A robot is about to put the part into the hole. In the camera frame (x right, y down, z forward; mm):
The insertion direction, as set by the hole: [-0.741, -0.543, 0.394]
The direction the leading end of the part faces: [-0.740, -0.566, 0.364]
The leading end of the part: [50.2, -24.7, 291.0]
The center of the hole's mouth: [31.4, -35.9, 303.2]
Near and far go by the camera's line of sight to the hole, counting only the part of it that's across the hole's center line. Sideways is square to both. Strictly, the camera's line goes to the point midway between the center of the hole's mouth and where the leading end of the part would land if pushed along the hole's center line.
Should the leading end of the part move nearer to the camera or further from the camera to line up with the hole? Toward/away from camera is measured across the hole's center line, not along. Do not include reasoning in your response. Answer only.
further
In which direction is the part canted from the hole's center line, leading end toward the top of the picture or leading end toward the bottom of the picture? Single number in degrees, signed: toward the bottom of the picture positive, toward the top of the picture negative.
-1
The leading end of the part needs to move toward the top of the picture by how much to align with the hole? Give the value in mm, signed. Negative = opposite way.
-2.4
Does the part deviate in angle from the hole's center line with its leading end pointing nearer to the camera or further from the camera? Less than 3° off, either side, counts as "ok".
ok
